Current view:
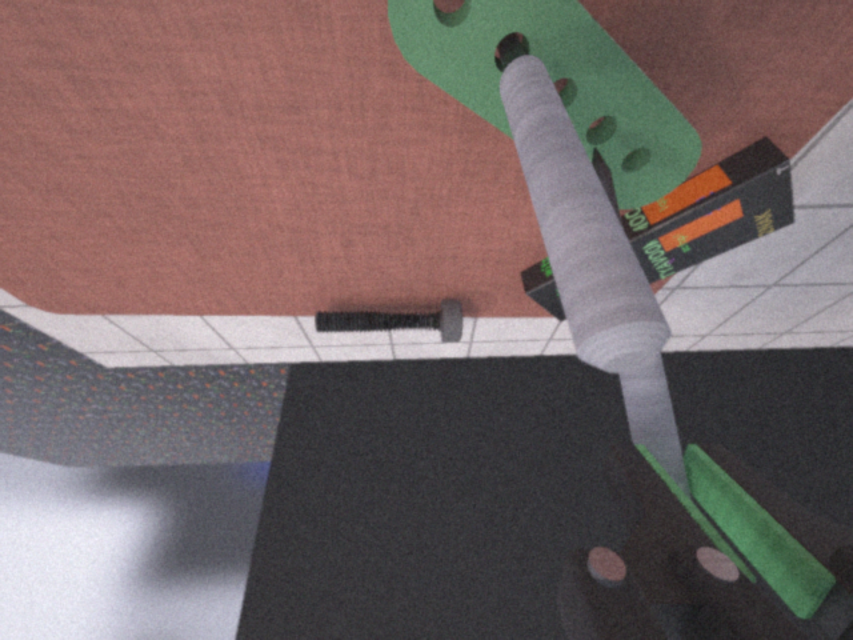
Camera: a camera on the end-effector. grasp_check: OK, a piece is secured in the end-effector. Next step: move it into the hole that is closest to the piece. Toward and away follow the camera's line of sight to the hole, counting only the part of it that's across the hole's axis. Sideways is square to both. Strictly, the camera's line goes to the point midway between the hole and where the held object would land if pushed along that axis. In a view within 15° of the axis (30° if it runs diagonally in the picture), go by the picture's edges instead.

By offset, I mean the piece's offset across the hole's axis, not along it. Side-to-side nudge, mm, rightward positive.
2.8 mm

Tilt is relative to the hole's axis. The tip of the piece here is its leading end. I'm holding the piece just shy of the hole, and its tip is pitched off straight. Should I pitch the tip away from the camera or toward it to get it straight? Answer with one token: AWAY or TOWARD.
AWAY

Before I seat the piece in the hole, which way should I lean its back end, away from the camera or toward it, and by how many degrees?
Toward the camera, by 25 degrees.

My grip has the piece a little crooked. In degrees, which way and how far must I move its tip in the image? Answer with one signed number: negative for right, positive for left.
13°

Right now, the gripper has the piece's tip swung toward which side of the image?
Right

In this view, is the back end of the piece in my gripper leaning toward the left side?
Yes
